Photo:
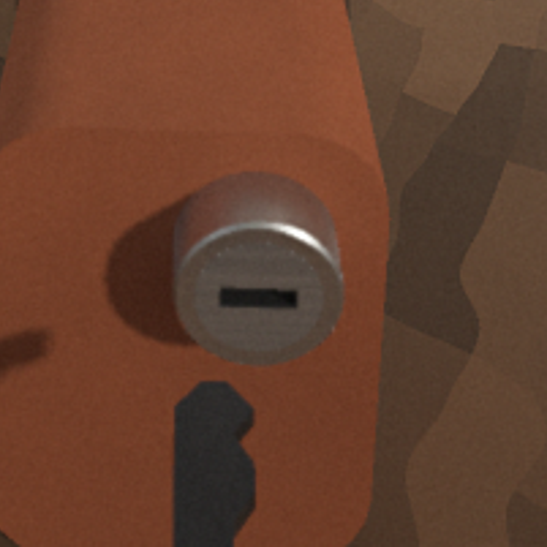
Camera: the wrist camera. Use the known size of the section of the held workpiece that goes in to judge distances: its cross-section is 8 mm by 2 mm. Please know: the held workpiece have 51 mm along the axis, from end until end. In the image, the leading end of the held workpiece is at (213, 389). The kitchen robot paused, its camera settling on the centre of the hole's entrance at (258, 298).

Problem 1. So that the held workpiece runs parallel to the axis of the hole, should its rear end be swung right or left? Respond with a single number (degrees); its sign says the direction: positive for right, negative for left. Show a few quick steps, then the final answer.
Tip at (213, 389)
10 mm back along its center line: (216, 484)
If it were straight, that would be at (216, 484)
The difference has a component of 0.1 px right
At about 10.88 px/mm, that's 0.1 / 10.88 = 0.0 mm
Its rear end leans asin(0.0 / 10) = 0° that way
So: 0
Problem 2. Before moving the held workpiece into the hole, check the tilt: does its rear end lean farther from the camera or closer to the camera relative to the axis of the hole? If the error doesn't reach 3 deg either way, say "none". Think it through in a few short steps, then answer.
If it were straight, the held workpiece would be seen about 47° from end-on
It's seen about 47° from end-on
Its rear end leans 47 - 47 = 0°
So: none
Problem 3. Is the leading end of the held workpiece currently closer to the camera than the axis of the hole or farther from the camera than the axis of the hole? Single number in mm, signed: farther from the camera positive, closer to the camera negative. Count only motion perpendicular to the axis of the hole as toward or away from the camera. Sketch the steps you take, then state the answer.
Tip at (213, 389), hole at (258, 298)
Gap along the axis ≈ 10.8 mm
Pushed straight in, it lands at (211, 301)
Its miss has a component of 2.4 px farther from the camera
Scale that way ≈ 7.76 px/mm
Offset = 2.4 / 7.76 = 0.3 mm
So: 0.3
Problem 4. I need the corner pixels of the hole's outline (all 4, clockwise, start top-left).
(219, 286), (298, 289), (297, 309), (219, 306)
